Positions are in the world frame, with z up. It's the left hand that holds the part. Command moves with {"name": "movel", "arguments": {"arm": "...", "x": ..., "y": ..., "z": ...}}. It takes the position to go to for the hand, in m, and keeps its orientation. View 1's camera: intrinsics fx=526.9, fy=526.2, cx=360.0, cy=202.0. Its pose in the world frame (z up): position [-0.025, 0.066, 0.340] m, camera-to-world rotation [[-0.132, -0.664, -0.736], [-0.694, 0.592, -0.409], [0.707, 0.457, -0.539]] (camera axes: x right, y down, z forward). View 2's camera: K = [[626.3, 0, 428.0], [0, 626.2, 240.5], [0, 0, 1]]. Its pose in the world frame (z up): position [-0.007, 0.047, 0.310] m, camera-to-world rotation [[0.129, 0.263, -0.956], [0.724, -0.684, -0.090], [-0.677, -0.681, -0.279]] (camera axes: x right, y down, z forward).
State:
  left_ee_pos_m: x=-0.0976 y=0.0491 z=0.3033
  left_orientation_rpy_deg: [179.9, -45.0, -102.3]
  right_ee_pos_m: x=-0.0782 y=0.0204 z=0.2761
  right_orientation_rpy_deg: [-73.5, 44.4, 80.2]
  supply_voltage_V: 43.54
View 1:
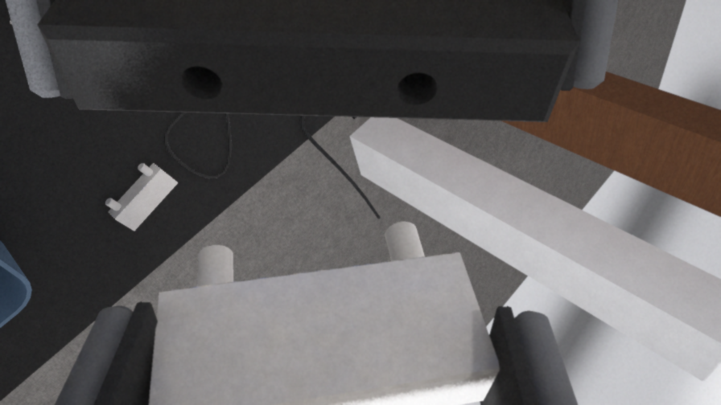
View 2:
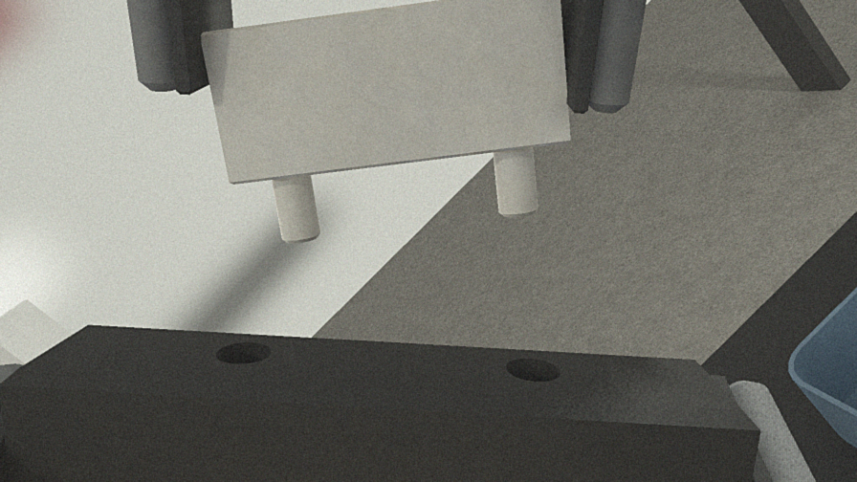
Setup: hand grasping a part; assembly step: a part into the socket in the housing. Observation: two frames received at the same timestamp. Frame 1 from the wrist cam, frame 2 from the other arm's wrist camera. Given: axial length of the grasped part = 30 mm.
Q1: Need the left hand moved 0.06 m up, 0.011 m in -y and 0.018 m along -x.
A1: {"name": "movel", "arguments": {"arm": "left", "x": -0.1156, "y": 0.0381, "z": 0.3633}}
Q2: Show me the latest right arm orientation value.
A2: [-73.5, 44.4, 80.2]
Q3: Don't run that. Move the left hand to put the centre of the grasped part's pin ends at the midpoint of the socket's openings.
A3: {"name": "movel", "arguments": {"arm": "left", "x": -0.0719, "y": 0.0392, "z": 0.3003}}
